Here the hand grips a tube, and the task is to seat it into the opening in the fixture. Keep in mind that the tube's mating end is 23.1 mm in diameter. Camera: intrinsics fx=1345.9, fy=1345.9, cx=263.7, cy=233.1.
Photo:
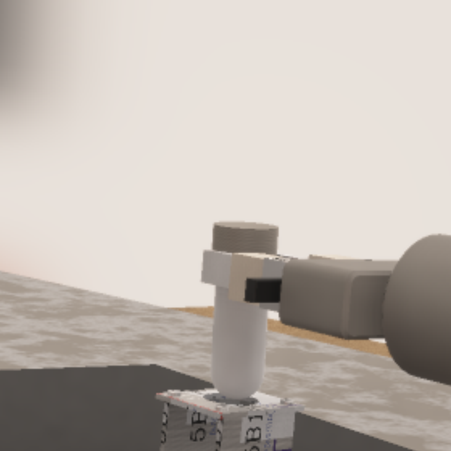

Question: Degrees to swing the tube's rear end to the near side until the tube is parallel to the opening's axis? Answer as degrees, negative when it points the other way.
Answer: -2
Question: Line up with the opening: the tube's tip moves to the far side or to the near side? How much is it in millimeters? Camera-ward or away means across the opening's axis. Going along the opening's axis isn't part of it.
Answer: Hard to tell from this view: probably between 10 mm to the near side and 5 mm to the far side. A closer look or another angle would help.
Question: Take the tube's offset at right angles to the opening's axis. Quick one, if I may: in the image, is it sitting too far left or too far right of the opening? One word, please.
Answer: right
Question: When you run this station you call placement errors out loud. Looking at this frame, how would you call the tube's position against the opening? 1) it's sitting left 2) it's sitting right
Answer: 2
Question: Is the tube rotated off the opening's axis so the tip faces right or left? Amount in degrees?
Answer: right, 2 deg
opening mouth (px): [231, 398]
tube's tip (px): [235, 398]
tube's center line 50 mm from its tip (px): [242, 282]
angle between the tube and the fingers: 89 deg
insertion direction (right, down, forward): [-0.09, 0.99, 0.07]
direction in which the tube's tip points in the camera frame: [-0.06, 0.99, 0.11]
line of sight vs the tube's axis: 77 deg
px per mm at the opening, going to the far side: 0.4
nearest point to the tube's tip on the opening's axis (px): [231, 398]
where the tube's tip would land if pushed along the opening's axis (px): [235, 399]
